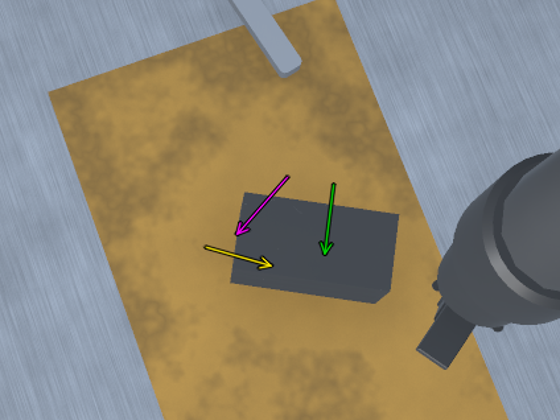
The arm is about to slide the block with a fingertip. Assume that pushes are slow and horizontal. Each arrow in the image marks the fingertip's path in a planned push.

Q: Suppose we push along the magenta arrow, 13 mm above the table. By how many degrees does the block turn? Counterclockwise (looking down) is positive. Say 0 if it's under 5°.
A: 31
